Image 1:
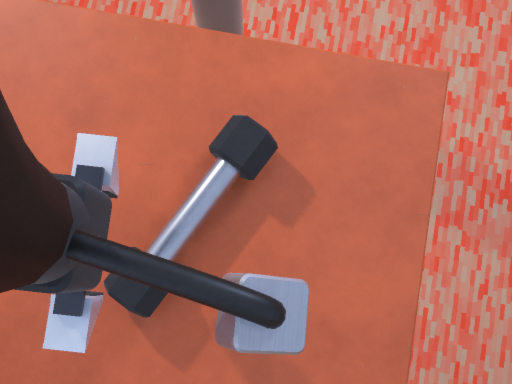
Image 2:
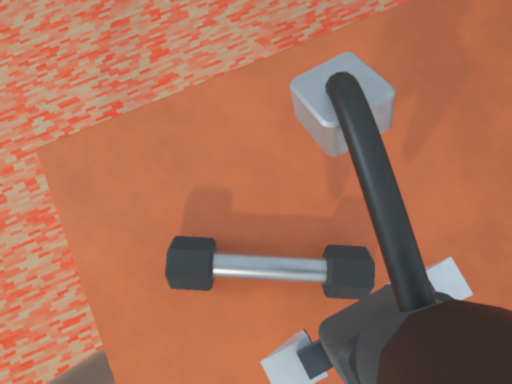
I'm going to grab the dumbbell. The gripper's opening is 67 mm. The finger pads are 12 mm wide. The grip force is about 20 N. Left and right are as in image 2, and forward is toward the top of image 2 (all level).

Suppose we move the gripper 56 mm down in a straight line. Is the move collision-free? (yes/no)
no
